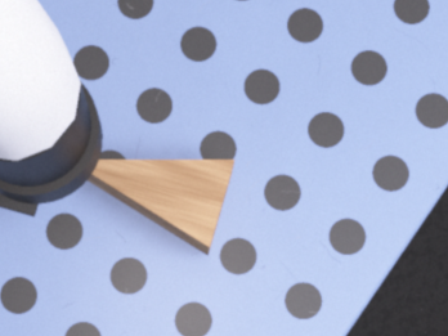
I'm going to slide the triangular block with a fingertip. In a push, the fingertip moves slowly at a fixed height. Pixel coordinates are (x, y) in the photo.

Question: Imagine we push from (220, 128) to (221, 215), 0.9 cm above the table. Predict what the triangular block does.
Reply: It slides, and turns clockwise by about 50° (seen from above).
